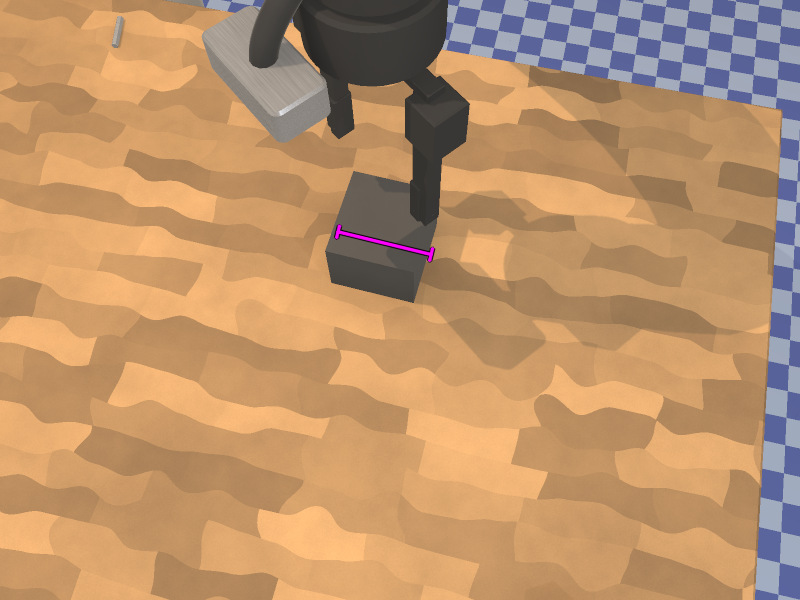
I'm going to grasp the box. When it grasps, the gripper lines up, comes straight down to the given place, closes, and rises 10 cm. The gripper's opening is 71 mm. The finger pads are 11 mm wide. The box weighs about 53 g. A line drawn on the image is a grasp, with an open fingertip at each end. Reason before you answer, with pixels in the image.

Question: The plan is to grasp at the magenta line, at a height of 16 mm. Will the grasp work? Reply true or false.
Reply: Open fingertips: (338, 231) and (431, 254)
Way in: clear.
The fingers overlap it by 34 mm from their tips.
Width at the pads: 62 mm
Once gripped, the pads press on it head-on.
Weight: about 53 g
Center of mass: (383, 237), 1 mm horizontally from the middle of where it's gripped
The pads can hold that.
Answer: true
